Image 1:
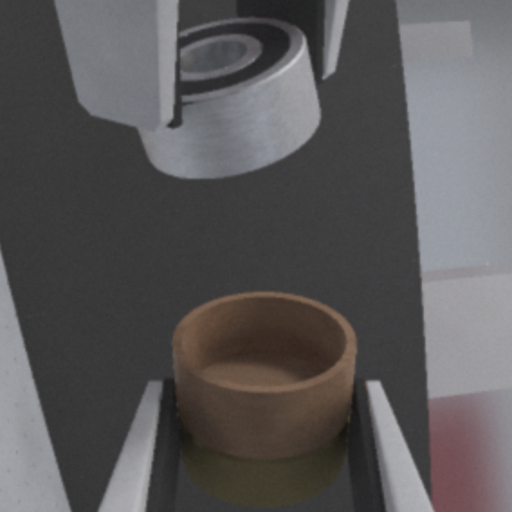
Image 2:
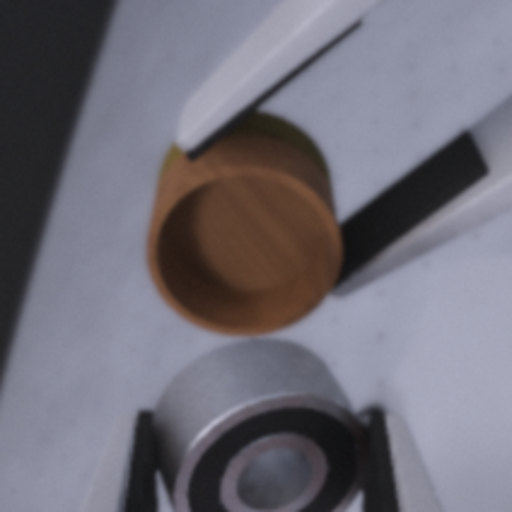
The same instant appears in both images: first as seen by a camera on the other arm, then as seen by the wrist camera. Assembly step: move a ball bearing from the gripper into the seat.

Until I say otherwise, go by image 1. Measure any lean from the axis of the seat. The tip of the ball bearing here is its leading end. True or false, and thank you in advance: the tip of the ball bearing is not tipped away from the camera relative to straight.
False
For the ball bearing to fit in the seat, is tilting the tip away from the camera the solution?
No
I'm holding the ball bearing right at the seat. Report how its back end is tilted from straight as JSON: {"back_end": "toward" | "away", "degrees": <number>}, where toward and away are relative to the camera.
{"back_end": "toward", "degrees": 12}
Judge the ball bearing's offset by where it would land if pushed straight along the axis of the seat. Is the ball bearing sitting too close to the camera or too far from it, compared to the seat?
Too far
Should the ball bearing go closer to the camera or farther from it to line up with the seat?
Closer
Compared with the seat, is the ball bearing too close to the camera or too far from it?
Too far
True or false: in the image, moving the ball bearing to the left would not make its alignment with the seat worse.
False
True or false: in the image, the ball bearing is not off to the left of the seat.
False
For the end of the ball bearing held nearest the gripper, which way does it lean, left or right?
left
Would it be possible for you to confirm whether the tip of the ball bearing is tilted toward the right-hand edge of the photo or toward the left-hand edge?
It is tilted toward the right-hand edge.
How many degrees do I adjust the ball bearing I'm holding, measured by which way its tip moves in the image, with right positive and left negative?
-12°
